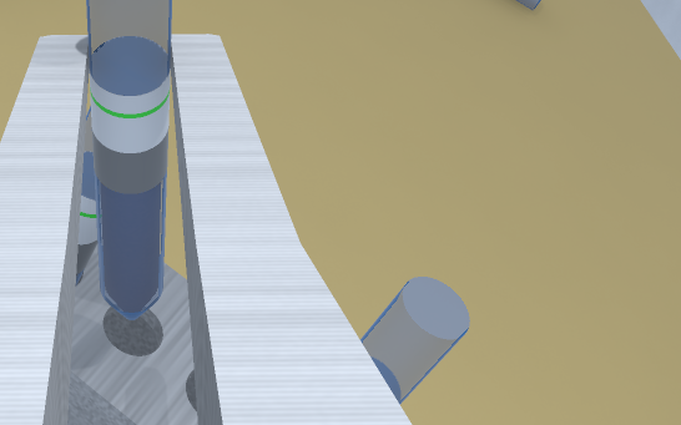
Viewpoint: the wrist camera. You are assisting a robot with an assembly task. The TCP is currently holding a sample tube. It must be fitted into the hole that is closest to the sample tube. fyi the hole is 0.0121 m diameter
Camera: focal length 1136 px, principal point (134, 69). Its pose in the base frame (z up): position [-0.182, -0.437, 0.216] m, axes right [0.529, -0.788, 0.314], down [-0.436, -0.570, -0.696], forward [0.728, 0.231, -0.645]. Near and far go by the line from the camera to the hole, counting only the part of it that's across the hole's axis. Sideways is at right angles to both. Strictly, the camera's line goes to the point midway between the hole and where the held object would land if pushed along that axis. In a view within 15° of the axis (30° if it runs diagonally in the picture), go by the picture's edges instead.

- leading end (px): (131, 313)
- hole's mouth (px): (133, 328)
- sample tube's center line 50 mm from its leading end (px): (130, 147)
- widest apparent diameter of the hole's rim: 64 px
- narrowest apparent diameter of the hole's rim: 50 px
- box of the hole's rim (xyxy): [103, 301, 163, 355]
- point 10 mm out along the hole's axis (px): (150, 298)
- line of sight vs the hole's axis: 38°
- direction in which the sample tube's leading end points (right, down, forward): [0.00, 0.67, 0.74]
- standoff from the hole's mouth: 6.7 mm
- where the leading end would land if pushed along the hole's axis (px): (120, 333)
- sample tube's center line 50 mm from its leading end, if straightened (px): (231, 136)
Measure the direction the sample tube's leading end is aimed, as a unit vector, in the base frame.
[0.25, -0.21, -0.94]
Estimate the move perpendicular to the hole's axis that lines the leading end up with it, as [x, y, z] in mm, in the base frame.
[2.8, -1.2, 0.0]
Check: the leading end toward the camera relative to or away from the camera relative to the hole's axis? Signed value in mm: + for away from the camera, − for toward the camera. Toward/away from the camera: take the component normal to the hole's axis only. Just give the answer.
-2.5
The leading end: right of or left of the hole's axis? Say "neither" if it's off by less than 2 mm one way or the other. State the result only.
neither
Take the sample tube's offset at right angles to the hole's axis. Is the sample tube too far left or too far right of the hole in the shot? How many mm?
Left, 1.6 mm
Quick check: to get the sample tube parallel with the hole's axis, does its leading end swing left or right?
left
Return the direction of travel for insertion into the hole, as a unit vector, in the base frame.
[0.00, 0.00, -1.00]
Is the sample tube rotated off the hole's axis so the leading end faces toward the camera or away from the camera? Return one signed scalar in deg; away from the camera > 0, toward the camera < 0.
+13
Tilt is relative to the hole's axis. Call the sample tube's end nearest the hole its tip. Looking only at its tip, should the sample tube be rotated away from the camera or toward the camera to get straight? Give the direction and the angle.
Toward the camera, 13°
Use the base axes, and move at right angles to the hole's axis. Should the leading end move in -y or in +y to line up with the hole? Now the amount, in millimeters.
-y, 1.2 mm
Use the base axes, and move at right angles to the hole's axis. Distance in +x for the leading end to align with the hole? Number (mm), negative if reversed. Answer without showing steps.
+2.8
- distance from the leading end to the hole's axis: 3.0 mm
